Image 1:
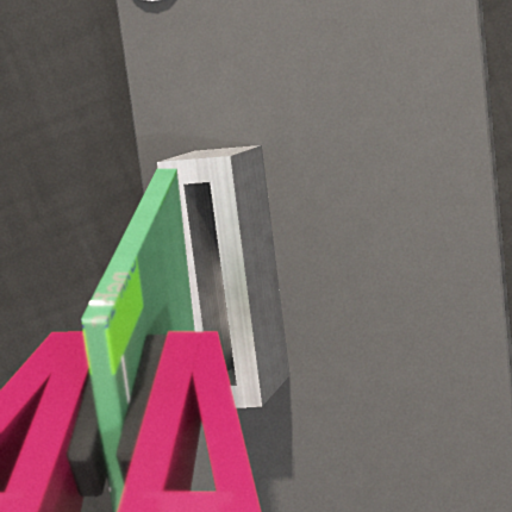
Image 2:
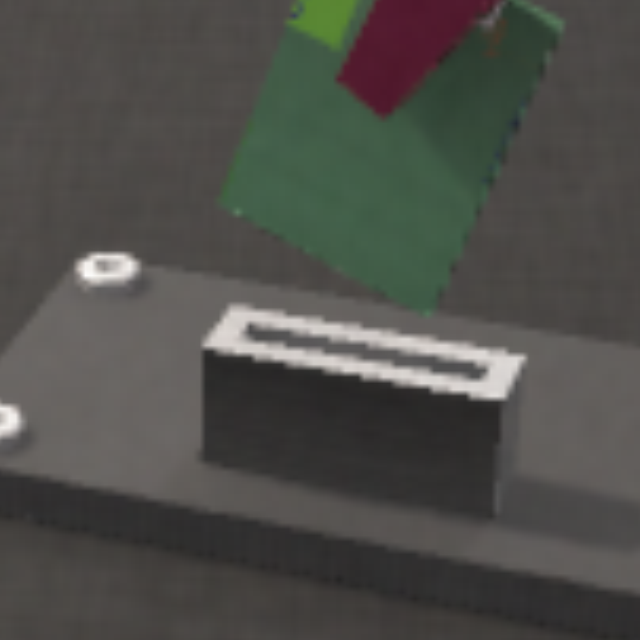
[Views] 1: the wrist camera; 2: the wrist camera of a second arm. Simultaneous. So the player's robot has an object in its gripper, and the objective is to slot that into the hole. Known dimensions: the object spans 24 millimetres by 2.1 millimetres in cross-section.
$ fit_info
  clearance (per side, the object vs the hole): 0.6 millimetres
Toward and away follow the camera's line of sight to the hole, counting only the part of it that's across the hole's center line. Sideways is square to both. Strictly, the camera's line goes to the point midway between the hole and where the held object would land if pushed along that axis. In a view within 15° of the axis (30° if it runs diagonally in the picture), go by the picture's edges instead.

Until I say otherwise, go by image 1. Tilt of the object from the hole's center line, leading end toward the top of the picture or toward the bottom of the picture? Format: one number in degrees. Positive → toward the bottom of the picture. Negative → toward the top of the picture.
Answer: -18
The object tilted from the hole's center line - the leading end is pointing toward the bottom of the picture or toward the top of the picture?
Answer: Up
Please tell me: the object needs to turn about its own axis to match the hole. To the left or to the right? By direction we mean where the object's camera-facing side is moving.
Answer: Left
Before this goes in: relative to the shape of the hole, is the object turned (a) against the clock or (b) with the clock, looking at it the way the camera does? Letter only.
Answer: b
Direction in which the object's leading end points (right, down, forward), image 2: [-0.29, 0.74, 0.60]
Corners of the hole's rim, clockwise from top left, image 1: (183, 183), (210, 181), (236, 385), (210, 387)
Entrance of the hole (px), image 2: (363, 351)
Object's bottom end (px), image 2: (324, 257)
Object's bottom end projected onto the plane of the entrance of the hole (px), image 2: (320, 344)
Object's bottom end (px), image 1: (178, 265)
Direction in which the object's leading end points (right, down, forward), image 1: [-0.03, -0.48, 0.88]
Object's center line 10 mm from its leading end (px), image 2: (361, 170)
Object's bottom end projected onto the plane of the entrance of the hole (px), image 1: (206, 250)
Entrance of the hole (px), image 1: (210, 286)
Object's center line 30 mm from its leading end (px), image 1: (116, 423)
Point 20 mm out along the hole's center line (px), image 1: (150, 325)
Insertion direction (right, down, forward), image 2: [0.03, 0.79, 0.61]
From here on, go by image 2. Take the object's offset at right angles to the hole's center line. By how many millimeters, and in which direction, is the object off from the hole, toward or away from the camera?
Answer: 1 mm away from the camera
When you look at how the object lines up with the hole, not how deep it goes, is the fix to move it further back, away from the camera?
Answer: No
